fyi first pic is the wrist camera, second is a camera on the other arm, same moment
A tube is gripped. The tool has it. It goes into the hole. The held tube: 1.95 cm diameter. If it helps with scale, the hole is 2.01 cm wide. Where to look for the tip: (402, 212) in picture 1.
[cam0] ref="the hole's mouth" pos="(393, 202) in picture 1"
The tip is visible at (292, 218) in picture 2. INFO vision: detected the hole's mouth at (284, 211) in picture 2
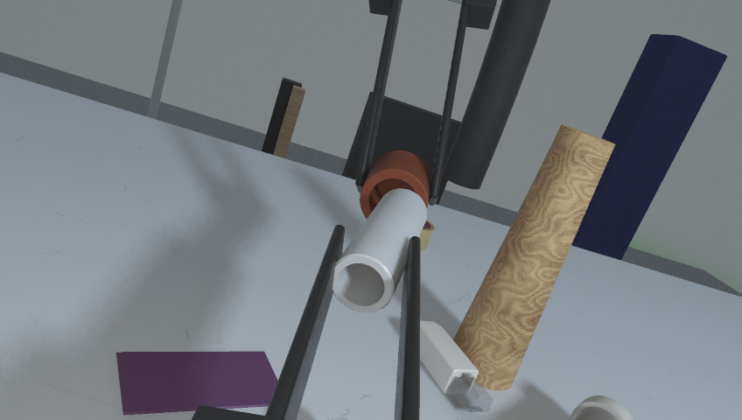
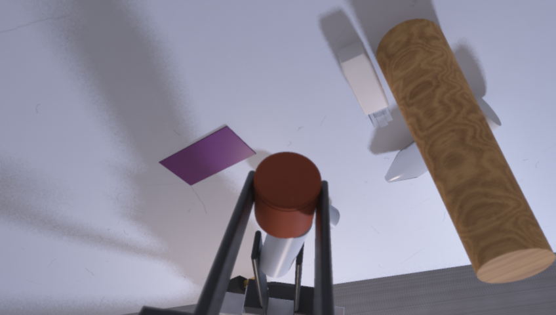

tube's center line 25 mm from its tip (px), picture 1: (387, 237)
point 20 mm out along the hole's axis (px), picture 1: (387, 221)
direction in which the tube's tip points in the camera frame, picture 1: [0.25, -0.35, 0.90]
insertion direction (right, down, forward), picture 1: [0.14, -0.37, 0.92]
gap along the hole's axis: 7.6 mm
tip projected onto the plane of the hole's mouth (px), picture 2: (293, 211)
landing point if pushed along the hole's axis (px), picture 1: (404, 205)

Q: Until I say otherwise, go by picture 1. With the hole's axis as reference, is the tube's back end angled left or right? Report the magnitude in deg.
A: 6.3 degrees left

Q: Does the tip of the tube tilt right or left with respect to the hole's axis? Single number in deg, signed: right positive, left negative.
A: 6.3

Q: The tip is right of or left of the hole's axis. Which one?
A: right

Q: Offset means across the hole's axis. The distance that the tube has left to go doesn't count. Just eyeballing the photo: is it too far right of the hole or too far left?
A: It's too far right.
